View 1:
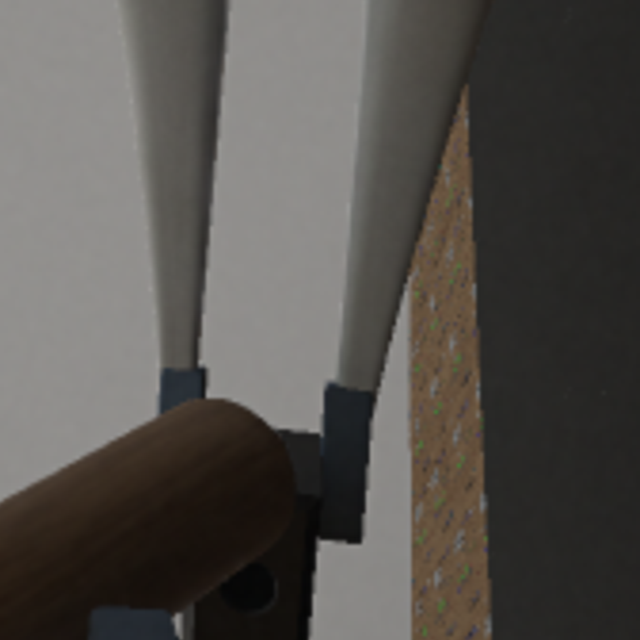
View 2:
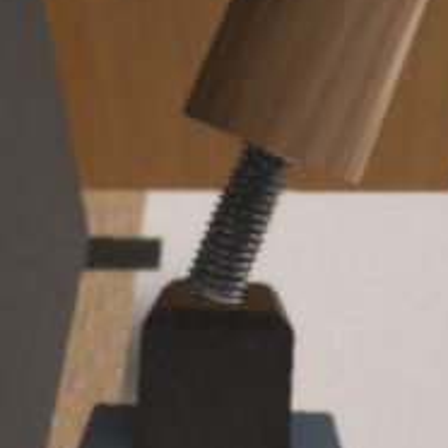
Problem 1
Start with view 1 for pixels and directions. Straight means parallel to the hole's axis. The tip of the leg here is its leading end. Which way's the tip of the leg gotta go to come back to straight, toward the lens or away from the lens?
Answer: Toward
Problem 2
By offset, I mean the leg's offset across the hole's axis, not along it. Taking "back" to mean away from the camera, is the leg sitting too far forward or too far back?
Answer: too far forward
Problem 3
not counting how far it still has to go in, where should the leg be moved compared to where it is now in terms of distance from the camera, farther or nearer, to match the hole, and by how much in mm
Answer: farther, 26.4 mm
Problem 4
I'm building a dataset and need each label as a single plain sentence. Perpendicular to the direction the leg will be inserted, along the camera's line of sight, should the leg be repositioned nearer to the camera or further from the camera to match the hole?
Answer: It should be repositioned further from the camera.
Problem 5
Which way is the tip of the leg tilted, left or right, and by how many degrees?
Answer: Right, 19 degrees
